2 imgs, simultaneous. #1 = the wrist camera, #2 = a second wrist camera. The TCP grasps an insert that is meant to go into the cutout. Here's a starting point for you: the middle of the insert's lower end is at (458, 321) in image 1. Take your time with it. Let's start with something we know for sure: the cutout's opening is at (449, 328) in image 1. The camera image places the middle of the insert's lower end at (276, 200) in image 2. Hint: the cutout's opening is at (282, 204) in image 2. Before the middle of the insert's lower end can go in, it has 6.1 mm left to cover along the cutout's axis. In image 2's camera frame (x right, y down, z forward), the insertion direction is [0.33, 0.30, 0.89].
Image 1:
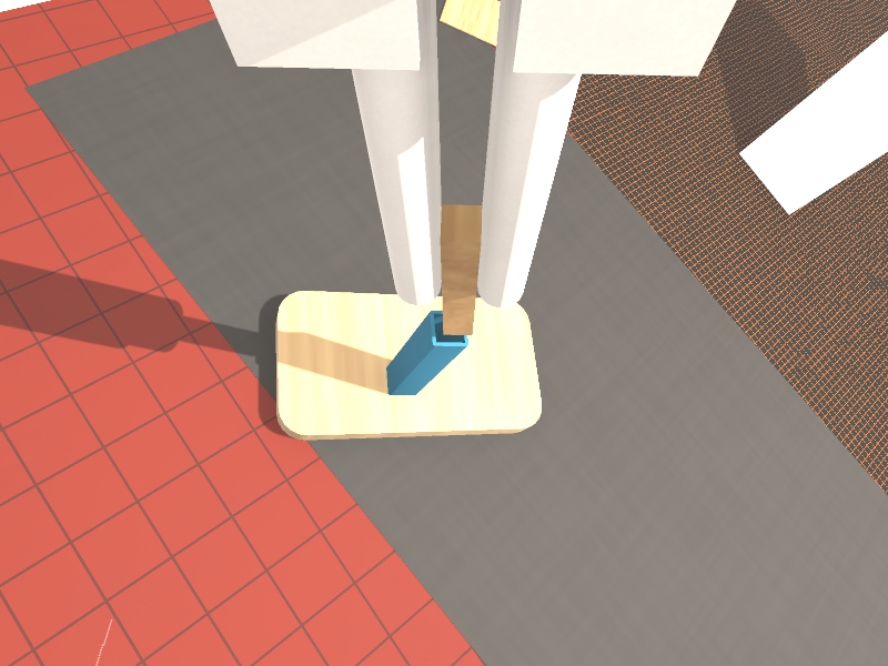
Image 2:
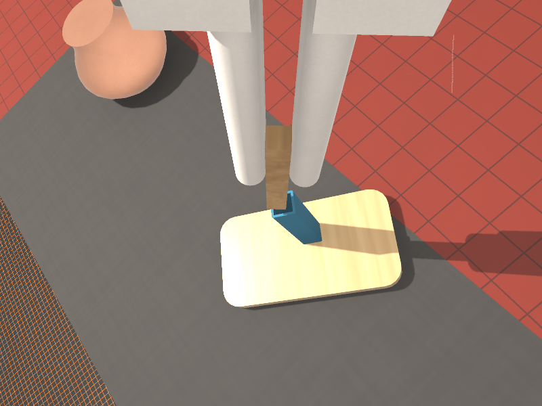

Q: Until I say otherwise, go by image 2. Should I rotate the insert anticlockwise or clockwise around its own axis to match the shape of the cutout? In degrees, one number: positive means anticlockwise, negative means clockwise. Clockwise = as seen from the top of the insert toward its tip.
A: 8
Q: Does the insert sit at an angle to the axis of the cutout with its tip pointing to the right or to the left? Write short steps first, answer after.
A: Tip at (276, 200)
50 mm back along its center line: (278, 151)
If it were straight, that would be at (234, 158)
The difference has a component of 41.6 px to the right
At about 2.6 px/mm, that's 41.6 / 2.6 = 16.0 mm
Its top leans asin(16.0 / 50) = 19° that way, so its tip points to the left
=> Left
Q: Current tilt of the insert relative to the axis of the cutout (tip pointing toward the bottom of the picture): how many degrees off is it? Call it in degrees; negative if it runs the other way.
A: 1
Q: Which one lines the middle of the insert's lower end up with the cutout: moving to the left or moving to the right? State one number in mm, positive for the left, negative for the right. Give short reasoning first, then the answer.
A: Tip at (276, 200), cutout at (282, 204)
Gap along the axis ≈ 6.1 mm
Pushed straight in, it lands at (280, 204)
Its miss has a component of 1.7 px to the left
Scale that way ≈ 1.96 px/mm
Offset = 1.7 / 1.96 = 0.9 mm
=> -0.9
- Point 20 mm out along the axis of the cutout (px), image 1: (471, 304)
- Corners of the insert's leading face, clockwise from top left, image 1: (444, 307), (473, 308), (472, 335), (443, 334)
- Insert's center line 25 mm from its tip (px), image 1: (459, 288)
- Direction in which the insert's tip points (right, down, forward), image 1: [0.01, 0.34, 0.94]
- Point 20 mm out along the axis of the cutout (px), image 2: (268, 190)
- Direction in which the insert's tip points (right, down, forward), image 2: [0.01, 0.34, 0.94]
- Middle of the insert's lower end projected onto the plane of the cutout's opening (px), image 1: (451, 328)
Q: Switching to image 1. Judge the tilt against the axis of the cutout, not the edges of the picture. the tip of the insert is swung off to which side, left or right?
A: right
